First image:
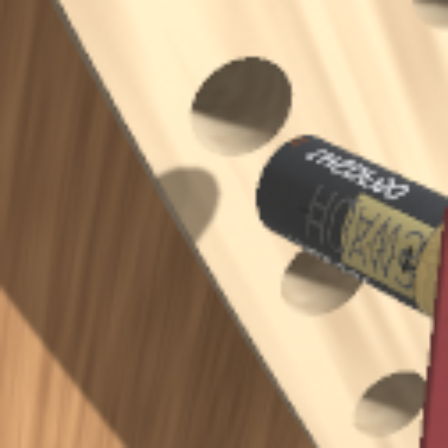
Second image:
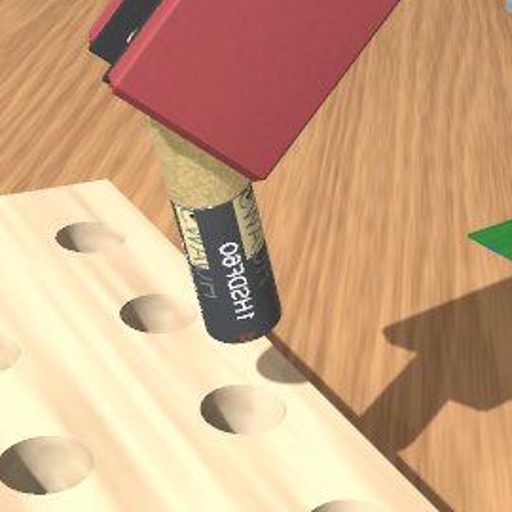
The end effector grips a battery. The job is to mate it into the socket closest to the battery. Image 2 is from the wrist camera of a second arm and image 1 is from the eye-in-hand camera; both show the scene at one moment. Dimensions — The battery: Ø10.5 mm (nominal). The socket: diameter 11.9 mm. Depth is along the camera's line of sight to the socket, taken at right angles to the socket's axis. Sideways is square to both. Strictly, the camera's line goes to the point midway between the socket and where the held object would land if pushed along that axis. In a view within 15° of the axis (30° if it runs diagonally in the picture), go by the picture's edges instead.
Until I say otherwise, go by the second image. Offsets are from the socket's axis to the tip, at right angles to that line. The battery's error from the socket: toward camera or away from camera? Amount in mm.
Away from camera, 2 mm.
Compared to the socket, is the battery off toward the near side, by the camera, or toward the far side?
Toward the far side, 2 mm.
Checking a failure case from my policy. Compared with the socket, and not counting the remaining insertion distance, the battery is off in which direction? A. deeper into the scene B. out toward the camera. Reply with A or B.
A
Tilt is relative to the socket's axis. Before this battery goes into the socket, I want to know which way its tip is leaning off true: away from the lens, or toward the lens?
Away from the lens
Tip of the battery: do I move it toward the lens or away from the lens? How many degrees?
Toward the lens, 9°
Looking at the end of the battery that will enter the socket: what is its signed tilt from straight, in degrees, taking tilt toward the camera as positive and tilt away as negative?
-9°
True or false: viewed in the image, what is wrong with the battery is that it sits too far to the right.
False
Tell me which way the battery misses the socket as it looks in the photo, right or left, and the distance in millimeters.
Left, 1 millimeter
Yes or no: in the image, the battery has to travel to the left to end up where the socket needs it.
No
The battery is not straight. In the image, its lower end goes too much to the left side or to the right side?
right
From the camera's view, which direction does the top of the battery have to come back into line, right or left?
Right
